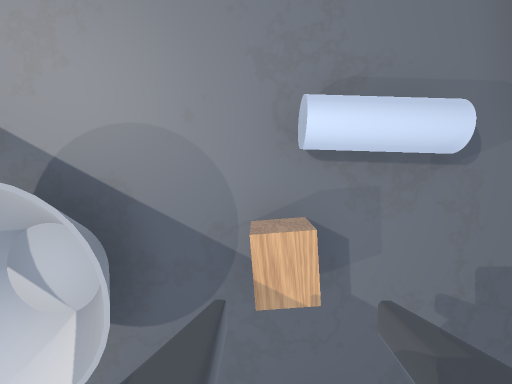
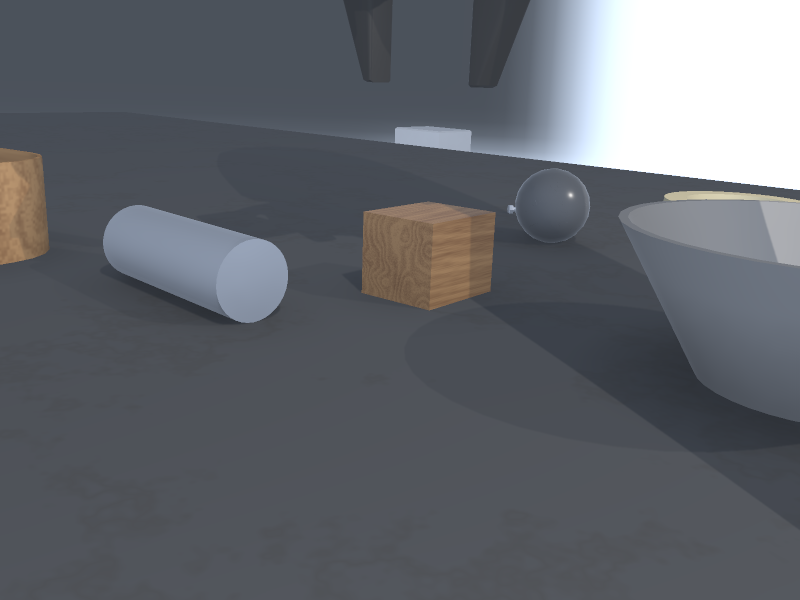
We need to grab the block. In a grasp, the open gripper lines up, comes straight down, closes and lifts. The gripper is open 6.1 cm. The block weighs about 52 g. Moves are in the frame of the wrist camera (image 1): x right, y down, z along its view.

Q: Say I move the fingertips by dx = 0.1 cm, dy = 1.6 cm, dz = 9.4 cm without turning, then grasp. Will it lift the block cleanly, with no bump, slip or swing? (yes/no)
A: yes
